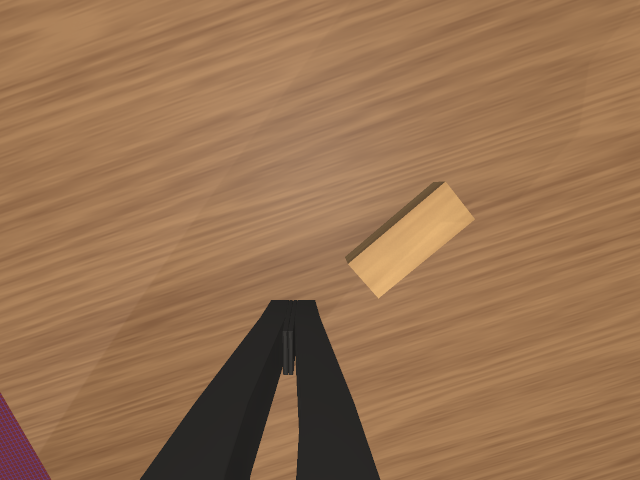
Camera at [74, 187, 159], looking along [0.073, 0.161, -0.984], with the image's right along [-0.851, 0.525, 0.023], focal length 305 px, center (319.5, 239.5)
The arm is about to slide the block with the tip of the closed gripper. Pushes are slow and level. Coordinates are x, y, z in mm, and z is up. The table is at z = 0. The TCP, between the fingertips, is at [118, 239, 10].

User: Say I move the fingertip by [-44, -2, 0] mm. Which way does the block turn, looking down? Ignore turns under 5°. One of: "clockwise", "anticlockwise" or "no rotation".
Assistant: no rotation

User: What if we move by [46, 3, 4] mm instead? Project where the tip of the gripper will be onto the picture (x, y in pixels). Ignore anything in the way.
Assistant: [220, 370]
